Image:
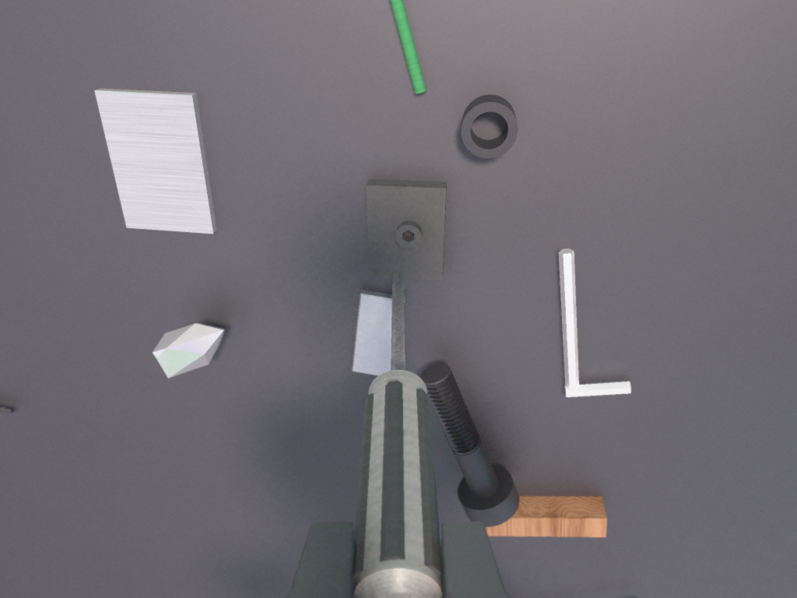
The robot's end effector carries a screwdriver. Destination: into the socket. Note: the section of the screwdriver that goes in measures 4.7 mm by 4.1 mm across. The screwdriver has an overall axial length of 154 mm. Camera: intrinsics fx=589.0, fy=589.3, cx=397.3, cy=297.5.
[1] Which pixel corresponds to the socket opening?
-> (408, 236)

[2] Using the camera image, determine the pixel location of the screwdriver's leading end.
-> (397, 276)

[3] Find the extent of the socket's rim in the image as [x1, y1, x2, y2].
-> [402, 231, 414, 242]

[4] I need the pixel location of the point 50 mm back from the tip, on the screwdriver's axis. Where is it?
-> (397, 337)

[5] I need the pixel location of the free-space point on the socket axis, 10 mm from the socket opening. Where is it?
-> (405, 247)

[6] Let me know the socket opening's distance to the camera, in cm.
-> 24.8 cm

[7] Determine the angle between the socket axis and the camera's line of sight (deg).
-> 25°

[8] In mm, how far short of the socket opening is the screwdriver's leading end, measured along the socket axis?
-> 3.4 mm

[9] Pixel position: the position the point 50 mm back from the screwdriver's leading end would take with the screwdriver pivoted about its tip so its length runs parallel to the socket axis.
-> (381, 343)

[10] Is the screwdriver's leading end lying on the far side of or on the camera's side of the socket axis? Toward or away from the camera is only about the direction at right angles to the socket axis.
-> Far side

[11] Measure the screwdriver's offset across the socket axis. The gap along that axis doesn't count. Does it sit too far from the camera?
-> Yes.

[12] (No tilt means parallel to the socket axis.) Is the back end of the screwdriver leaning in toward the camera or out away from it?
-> toward

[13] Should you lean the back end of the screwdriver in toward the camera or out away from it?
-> away

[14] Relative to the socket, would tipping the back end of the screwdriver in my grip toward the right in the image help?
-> No

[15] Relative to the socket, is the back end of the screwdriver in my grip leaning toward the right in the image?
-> Yes
